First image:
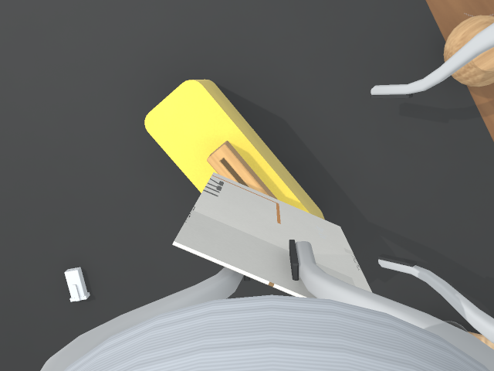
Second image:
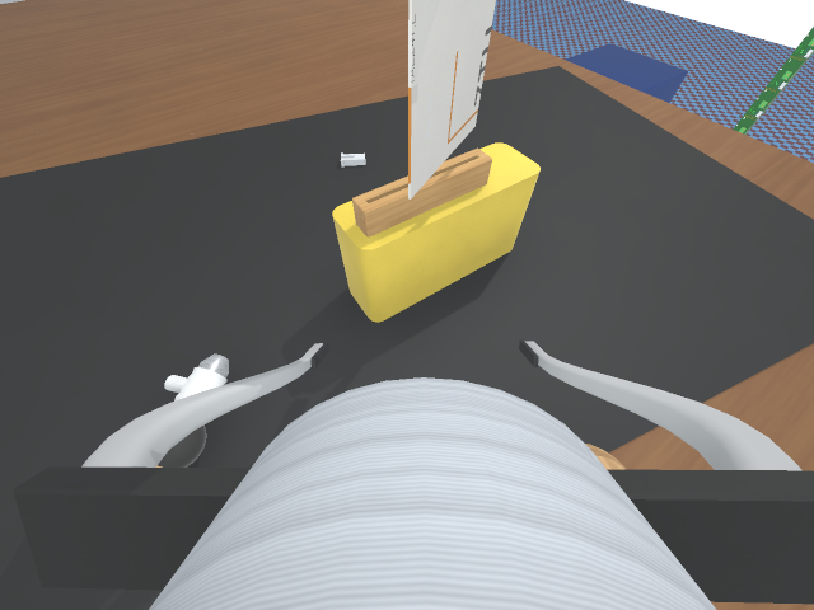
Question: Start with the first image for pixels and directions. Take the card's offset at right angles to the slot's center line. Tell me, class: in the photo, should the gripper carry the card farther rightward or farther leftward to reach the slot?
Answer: It should carry it farther leftward.
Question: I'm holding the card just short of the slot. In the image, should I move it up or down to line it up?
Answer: down
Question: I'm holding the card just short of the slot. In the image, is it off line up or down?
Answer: up
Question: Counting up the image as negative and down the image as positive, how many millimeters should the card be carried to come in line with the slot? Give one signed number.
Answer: +6.9 mm
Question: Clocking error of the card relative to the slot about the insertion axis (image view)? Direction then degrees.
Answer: CCW 27 deg
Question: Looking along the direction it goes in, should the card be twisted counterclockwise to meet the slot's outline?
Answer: No.
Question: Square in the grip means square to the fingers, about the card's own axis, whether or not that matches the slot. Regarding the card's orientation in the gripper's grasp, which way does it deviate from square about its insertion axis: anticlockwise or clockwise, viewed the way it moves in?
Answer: Clockwise
